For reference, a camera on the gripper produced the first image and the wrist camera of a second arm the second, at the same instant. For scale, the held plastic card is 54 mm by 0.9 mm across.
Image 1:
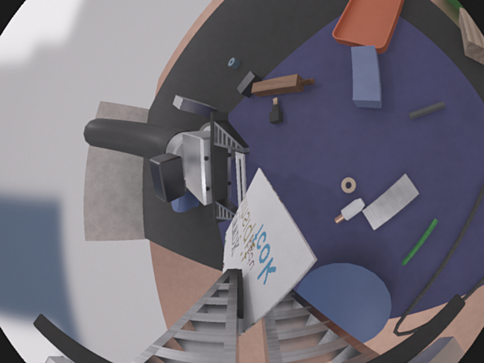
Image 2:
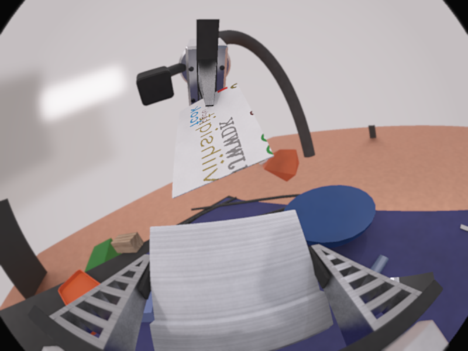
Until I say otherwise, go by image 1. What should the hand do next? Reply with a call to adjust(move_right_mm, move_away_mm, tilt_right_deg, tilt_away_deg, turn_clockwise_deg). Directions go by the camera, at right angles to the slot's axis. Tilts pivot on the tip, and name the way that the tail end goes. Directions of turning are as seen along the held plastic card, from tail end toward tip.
adjust(0.1, 0.1, -2, 0, -28)
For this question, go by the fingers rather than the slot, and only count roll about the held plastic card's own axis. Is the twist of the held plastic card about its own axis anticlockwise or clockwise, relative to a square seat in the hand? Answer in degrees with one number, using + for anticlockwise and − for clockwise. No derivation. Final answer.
-28
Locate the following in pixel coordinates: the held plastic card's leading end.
(241, 203)
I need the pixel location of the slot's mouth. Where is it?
(241, 192)
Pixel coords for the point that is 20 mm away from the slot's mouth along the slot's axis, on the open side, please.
(241, 202)
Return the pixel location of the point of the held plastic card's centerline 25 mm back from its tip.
(243, 221)
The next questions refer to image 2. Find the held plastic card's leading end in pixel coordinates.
(218, 179)
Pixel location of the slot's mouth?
(225, 222)
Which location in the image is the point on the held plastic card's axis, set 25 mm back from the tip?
(213, 143)
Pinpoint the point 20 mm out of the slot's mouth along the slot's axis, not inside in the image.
(218, 181)
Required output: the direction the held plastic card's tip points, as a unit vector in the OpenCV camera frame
[0.18, 0.78, -0.60]
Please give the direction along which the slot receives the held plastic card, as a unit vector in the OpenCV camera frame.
[0.17, 0.80, -0.58]
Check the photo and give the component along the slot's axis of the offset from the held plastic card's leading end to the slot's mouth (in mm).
21 mm
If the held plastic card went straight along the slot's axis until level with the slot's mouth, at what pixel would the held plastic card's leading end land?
(224, 222)
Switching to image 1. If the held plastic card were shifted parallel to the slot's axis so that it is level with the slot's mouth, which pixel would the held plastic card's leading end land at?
(241, 192)
